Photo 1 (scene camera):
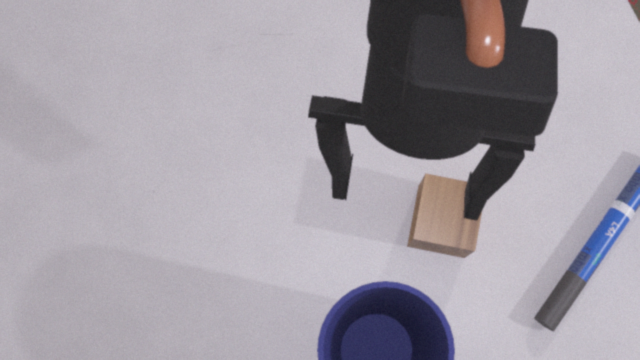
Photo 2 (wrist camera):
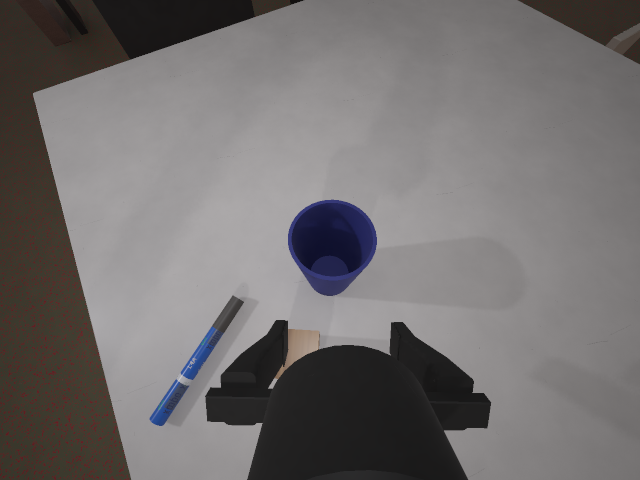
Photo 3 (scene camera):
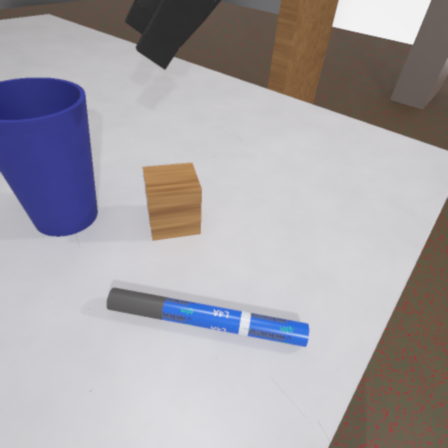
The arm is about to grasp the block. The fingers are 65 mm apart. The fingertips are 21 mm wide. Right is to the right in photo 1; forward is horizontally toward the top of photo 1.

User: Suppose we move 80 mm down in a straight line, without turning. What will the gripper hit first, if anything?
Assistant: Nothing
